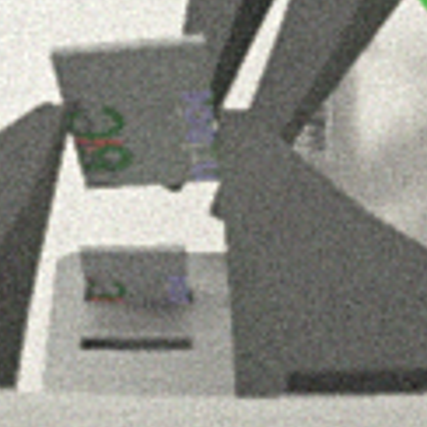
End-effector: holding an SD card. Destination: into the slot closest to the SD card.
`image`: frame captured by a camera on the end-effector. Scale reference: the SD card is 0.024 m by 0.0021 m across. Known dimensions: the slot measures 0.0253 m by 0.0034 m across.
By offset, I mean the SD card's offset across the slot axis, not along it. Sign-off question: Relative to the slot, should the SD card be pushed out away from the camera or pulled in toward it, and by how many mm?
Out away from the camera, 5.7 mm

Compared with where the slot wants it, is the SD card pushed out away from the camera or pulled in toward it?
Pulled in

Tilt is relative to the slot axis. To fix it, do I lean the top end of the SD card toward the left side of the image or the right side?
Right side

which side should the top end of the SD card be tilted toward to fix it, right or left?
right

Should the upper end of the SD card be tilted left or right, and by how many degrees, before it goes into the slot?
Right, 4.2 degrees

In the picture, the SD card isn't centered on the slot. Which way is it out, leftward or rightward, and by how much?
Rightward, 7.2 mm

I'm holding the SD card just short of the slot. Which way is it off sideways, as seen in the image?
Right.
